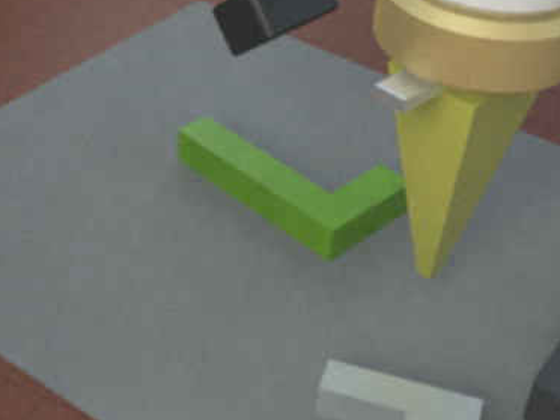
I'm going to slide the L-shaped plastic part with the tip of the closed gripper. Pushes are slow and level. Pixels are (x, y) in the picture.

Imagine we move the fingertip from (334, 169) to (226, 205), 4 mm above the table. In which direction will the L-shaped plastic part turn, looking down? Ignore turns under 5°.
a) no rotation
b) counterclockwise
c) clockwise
b
